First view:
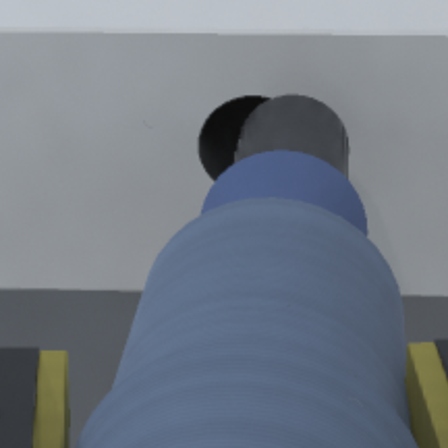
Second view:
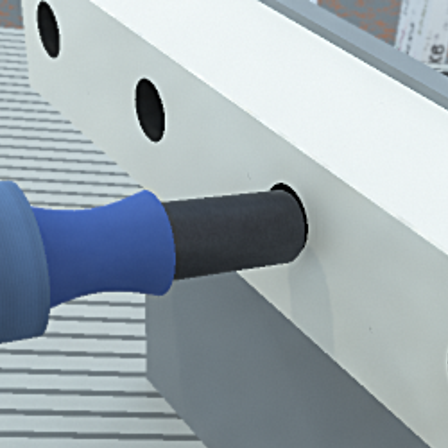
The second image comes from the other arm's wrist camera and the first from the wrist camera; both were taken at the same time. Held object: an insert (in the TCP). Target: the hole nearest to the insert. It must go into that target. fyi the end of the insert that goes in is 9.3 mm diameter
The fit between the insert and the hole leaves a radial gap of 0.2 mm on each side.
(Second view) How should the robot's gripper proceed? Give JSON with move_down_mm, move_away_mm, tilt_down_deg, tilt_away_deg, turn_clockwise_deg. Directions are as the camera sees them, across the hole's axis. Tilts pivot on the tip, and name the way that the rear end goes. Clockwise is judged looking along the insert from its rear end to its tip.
{"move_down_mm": -0.9, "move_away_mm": 3.6, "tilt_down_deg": 7, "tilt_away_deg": 0, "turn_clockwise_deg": 0}
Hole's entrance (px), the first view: (253, 146)
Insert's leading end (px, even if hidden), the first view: (293, 145)
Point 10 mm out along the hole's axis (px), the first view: (253, 197)
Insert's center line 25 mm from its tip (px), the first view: (279, 261)
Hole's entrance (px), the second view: (286, 219)
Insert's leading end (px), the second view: (285, 226)
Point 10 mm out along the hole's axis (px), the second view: (223, 236)
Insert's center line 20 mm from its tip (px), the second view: (144, 244)
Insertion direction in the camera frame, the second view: [0.80, -0.34, 0.49]
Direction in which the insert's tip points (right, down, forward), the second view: [0.83, -0.23, 0.51]
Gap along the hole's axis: 3 mm
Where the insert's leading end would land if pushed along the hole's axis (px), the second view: (302, 221)
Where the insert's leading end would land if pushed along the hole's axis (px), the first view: (293, 131)
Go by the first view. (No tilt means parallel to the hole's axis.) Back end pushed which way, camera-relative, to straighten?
Away from the camera.
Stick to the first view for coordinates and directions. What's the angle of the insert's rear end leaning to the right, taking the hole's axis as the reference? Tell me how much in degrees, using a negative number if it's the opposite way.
-3.9
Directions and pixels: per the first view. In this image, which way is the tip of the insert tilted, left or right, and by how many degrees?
Right, 3.9 degrees
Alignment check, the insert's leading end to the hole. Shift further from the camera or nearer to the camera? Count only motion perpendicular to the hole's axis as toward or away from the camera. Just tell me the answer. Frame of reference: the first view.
Further
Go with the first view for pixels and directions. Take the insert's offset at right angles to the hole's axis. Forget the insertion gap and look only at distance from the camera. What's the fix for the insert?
Move it away from the camera.
